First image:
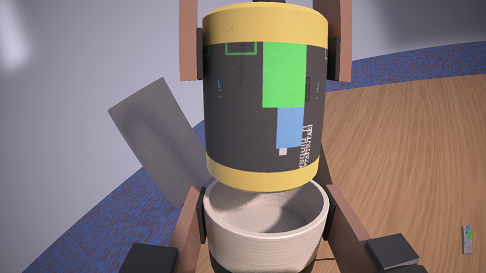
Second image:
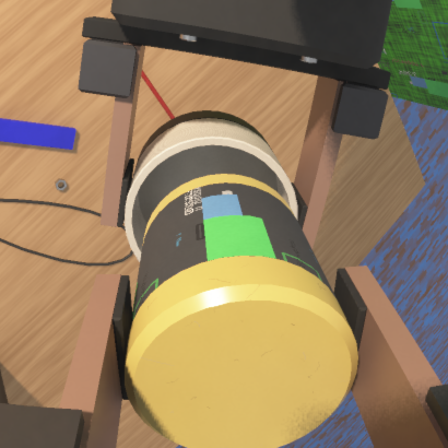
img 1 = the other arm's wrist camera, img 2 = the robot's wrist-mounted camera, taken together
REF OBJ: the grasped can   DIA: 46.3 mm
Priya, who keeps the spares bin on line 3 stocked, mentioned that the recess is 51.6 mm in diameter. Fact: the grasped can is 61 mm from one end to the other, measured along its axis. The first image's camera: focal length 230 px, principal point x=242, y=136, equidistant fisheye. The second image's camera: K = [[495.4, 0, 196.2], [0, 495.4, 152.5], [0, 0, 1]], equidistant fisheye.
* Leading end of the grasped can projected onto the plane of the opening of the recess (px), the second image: x=218, y=225
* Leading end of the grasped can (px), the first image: x=262, y=166
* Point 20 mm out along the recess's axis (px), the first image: x=268, y=153
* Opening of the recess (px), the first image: x=266, y=194
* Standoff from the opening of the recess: 13.6 mm
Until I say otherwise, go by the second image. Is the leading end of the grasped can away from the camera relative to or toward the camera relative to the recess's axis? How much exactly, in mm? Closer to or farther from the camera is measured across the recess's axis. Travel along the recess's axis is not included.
1.5 mm away
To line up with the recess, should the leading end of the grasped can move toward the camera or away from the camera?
Toward
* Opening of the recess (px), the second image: x=211, y=222
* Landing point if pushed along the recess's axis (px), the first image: x=261, y=193
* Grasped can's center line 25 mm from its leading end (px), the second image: x=229, y=290
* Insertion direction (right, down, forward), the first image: [0.00, 0.95, 0.31]
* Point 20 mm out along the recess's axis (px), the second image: x=215, y=251
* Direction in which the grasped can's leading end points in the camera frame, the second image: [-0.03, -0.29, 0.96]
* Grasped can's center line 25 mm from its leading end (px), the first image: x=264, y=108
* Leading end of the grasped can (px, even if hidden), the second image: x=221, y=244
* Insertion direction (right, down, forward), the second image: [-0.03, -0.29, 0.96]
